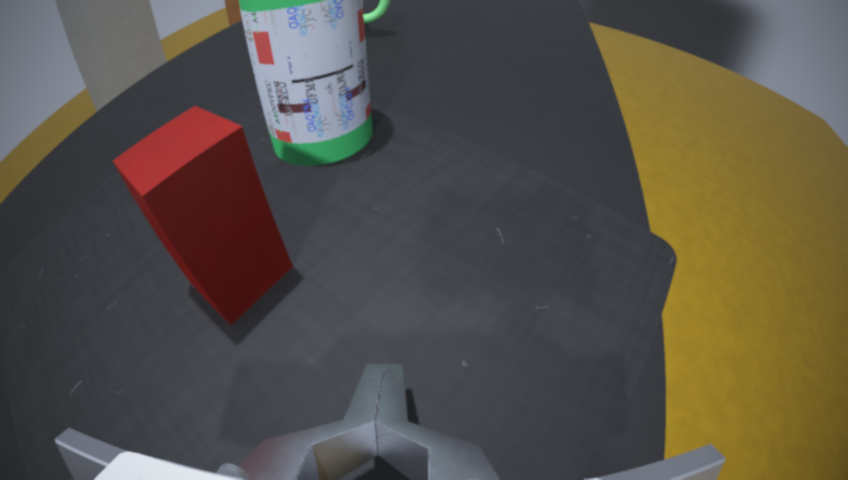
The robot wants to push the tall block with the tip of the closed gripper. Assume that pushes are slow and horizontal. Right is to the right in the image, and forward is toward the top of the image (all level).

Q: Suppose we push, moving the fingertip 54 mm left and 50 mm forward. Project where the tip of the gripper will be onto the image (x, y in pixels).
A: (260, 251)

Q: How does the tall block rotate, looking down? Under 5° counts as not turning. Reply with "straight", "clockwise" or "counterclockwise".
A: counterclockwise

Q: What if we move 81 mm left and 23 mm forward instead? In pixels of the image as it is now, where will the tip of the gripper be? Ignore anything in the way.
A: (183, 302)

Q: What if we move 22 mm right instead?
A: (459, 380)
